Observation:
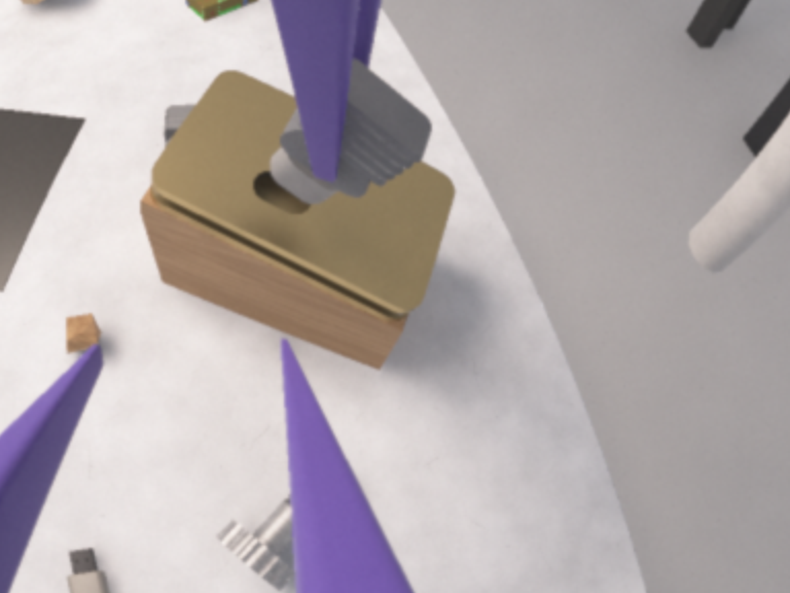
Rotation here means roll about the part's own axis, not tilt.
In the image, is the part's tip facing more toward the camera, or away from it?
Away
